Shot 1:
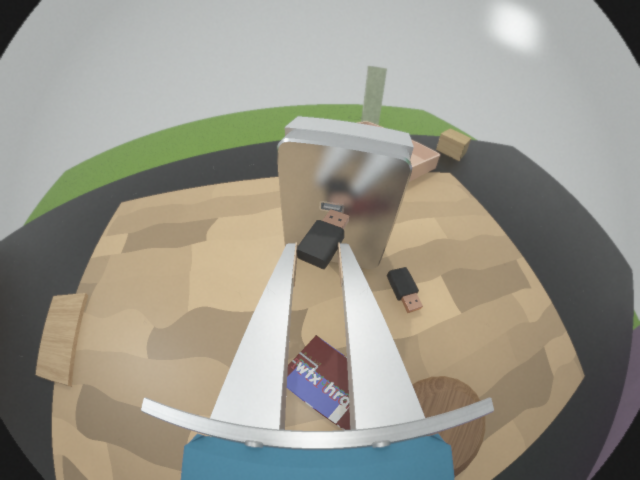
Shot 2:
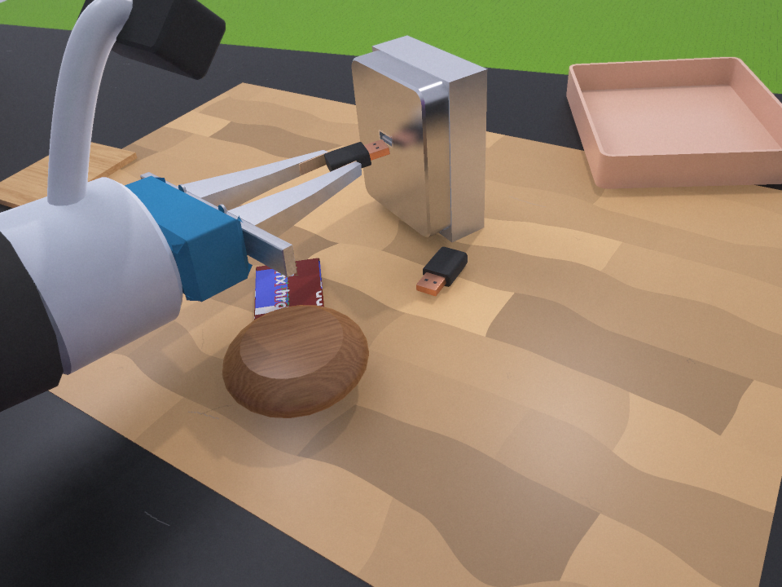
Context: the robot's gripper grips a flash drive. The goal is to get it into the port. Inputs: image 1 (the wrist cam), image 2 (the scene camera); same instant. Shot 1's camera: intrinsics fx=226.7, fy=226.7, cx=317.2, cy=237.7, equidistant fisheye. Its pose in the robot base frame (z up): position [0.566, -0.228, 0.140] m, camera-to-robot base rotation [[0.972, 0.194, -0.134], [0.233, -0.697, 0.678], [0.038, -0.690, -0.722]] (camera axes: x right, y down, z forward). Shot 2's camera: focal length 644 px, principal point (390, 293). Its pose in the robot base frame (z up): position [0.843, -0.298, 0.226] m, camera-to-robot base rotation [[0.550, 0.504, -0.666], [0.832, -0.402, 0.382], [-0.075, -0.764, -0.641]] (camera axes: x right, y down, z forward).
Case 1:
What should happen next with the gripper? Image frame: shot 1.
Swing the flash drive's rear end 14 degrees right and 8 degrees closer to the camera, pivoting on its tip. Twist it 3 degrees clockwise, as seen from its rear end. Shift the flash drive 6 mm left and 1 mm closer to the camera. Then guide it straight in.
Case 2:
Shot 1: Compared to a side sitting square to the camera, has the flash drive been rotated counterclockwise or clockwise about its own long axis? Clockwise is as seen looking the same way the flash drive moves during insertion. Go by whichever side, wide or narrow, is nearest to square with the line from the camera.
counterclockwise
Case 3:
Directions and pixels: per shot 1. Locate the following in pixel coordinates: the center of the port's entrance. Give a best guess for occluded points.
(331, 207)
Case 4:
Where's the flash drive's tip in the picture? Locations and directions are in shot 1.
(339, 214)
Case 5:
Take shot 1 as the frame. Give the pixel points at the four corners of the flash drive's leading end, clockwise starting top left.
(330, 208), (349, 215), (349, 220), (330, 214)
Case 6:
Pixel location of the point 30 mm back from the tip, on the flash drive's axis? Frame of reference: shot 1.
(314, 252)
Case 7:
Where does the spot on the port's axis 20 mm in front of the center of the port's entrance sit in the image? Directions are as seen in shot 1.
(324, 230)
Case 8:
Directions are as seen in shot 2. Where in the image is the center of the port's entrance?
(385, 138)
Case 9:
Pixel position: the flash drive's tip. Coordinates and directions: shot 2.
(386, 146)
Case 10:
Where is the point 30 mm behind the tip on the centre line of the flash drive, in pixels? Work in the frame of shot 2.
(336, 163)
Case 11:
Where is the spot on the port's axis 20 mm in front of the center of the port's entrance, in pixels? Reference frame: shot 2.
(355, 149)
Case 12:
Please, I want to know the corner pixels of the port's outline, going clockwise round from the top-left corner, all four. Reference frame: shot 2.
(379, 130), (391, 138), (392, 146), (380, 139)
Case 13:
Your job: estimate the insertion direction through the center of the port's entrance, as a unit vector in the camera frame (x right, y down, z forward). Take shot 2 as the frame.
[0.83, -0.40, 0.38]
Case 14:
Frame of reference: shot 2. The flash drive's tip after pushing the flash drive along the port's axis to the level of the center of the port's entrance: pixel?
(391, 144)
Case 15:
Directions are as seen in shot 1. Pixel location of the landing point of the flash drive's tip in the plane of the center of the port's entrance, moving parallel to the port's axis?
(340, 211)
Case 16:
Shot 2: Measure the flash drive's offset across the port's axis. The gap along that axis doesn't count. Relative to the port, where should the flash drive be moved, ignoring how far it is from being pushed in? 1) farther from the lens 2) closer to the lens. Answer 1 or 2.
1
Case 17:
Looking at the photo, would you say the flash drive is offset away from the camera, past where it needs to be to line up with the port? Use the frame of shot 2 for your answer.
No
